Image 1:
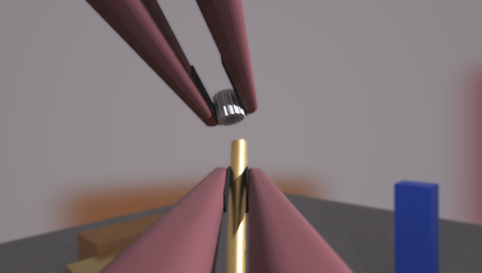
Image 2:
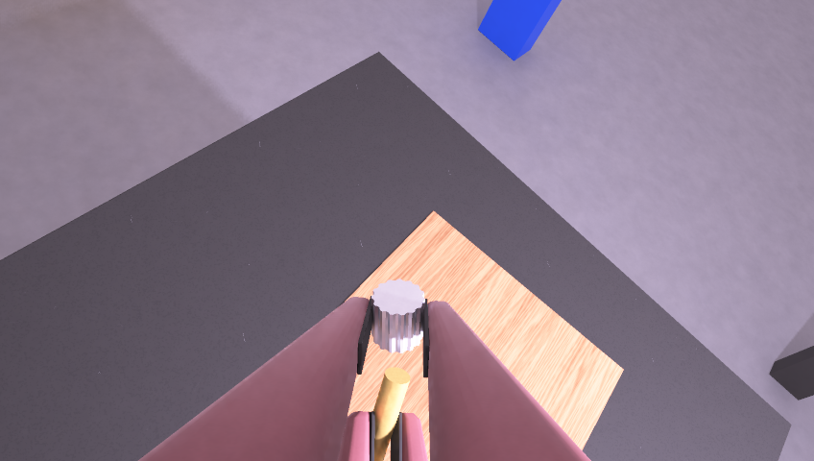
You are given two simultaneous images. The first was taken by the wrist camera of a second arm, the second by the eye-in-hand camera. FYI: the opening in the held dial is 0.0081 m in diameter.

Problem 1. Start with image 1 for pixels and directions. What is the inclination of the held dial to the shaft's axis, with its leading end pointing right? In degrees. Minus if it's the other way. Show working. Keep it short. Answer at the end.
Leading end at (231, 119)
10 mm back along its center line: (227, 103)
If it were straight, that would be at (232, 104)
The difference has a component of 5.1 px left
At about 1.85 px/mm, that's 5.1 / 1.85 = 2.8 mm
Its rear end leans asin(2.8 / 10) = 16° that way, so its leading end points right
Answer: 16

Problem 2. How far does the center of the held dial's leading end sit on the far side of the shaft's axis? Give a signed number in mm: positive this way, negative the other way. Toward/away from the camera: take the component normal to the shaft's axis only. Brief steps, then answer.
Image 1: leading end at (231, 119), shaft at (238, 143)
Image 2: leading end at (397, 334), shaft at (397, 375)
Let g be the gap along the axis, d the offset away from image 1's camera, and s the offset to the right in image 1
s ≈ -4.0 mm
In image 1 it looks 12.6 mm out along the axis: 0.87 g - 0.49 d - 0.01 s = 12.6
In image 2 it looks 10.9 mm out along the axis: 0.82 g + 0.52 d + 0.26 s = 10.9
Solving: g = 14.5 mm, d = 0.1 mm
Answer: 0.1

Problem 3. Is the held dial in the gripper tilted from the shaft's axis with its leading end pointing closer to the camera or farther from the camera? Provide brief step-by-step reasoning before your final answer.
Leading end at (231, 119)
10 mm back along its center line: (227, 103)
If it were straight, that would be at (232, 104)
The difference has a component of 1.6 px closer to the camera
At about 1.08 px/mm, that's 1.6 / 1.08 = 1.5 mm
Its rear end leans asin(1.5 / 10) = 9° that way, so its leading end points farther from the camera
Answer: Farther

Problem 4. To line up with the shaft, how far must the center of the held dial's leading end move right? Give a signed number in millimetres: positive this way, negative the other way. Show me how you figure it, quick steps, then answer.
Leading end at (231, 119), shaft at (238, 143)
Gap along the axis ≈ 14.5 mm
Pushed straight on, it lands at (230, 143)
Its miss has a component of 7.9 px left
Scale that way ≈ 1.96 px/mm
Offset = 7.9 / 1.96 = 4.0 mm
Answer: 4.0
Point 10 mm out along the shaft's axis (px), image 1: (239, 126)
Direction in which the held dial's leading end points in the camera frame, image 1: [0.25, 0.91, -0.34]
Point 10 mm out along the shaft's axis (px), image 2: (406, 348)
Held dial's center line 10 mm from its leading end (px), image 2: (398, 308)
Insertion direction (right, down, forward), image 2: [-0.26, 0.89, 0.38]
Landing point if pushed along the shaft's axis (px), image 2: (384, 374)

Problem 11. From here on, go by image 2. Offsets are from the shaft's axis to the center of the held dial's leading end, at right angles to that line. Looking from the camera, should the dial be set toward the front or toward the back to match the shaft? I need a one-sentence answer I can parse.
It should be set toward the back.

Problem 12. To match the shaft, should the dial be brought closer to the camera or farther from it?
Farther
